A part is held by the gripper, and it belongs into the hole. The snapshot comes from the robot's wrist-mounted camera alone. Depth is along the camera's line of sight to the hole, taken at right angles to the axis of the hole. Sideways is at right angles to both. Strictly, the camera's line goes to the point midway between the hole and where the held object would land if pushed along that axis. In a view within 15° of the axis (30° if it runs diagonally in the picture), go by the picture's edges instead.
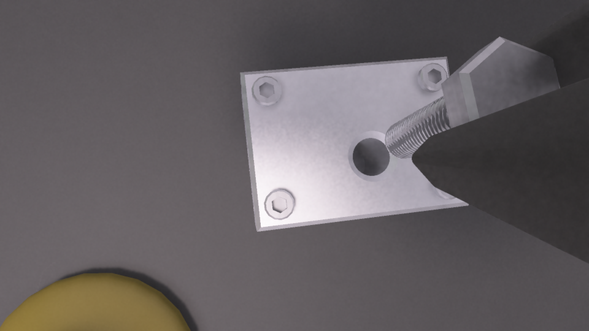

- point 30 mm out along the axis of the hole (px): [429, 135]
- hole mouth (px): [373, 156]
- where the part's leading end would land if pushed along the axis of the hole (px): [384, 147]
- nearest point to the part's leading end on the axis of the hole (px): [389, 150]
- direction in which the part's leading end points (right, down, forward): [-0.10, 0.10, 0.99]
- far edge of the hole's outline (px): [390, 149]
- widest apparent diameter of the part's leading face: 37 px
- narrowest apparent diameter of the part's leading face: 35 px
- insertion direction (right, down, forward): [-0.11, 0.09, 0.99]
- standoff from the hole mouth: 11.0 mm
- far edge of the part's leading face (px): [418, 134]
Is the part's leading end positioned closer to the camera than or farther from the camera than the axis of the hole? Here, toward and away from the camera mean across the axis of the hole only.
farther
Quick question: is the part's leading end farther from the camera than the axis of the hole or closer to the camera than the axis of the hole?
farther
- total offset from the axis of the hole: 3.5 mm
